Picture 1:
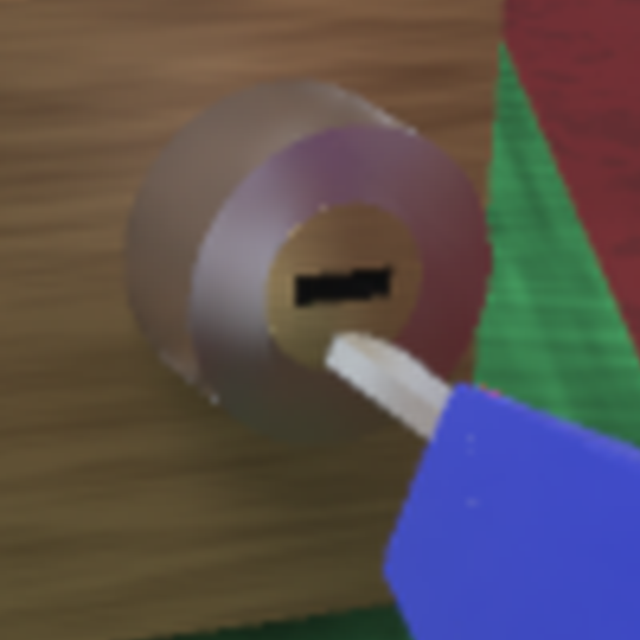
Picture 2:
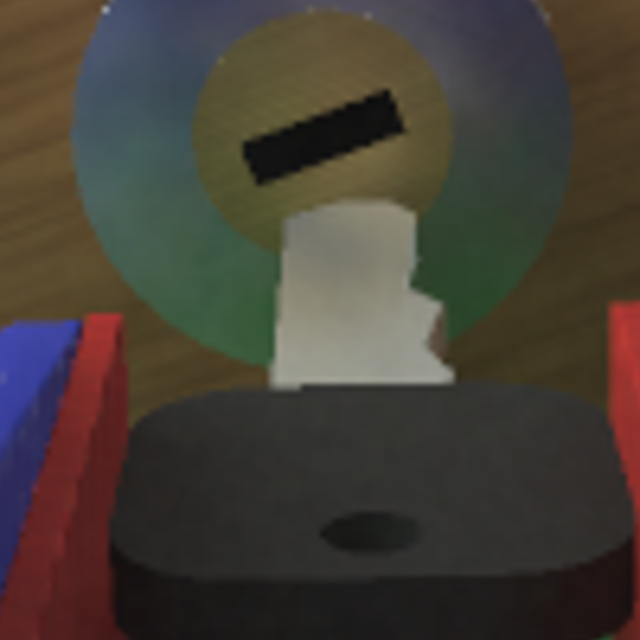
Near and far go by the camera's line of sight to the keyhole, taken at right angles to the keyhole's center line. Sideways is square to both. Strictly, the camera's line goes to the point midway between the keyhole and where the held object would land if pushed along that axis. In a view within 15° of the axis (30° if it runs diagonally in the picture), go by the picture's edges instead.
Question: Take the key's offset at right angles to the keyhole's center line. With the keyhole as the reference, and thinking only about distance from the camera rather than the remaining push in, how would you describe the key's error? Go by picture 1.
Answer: Further from the camera than the target
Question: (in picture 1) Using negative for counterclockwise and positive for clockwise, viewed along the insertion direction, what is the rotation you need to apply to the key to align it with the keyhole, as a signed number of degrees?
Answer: -20°
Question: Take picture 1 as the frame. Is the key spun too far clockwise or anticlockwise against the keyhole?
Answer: clockwise
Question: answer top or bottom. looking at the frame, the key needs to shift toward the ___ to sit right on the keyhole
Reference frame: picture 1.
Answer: top
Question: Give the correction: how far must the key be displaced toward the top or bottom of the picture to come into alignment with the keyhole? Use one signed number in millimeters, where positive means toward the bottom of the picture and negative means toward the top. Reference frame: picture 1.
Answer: -3.5 mm
